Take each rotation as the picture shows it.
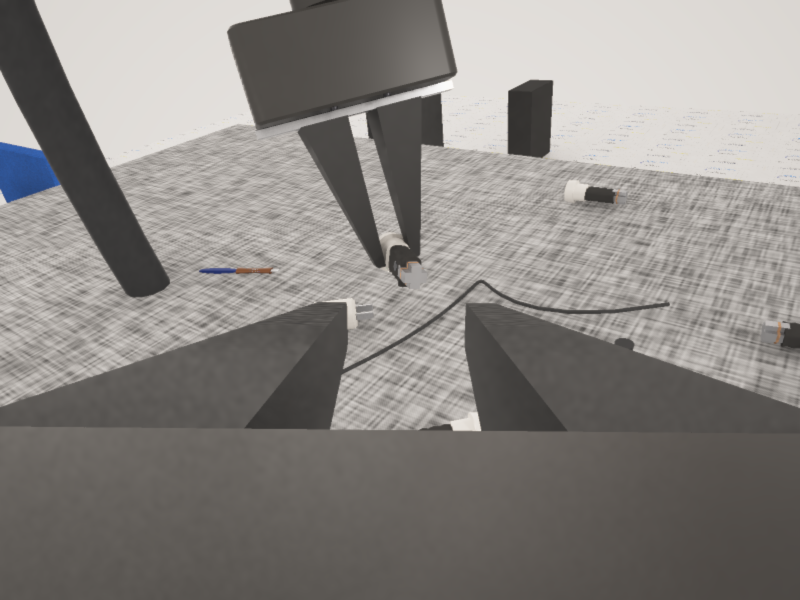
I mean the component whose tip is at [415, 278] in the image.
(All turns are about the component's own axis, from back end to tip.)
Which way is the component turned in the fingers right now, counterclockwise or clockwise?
clockwise
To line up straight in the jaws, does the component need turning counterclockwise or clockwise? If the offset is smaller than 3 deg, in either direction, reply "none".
counterclockwise
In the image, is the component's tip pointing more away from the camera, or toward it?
toward
